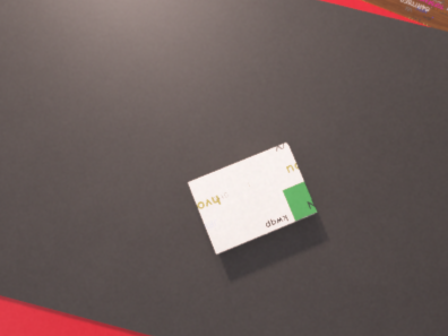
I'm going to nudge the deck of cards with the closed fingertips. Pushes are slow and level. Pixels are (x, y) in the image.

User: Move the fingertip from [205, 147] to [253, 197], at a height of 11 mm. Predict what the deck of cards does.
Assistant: It slides along with almost no turn.
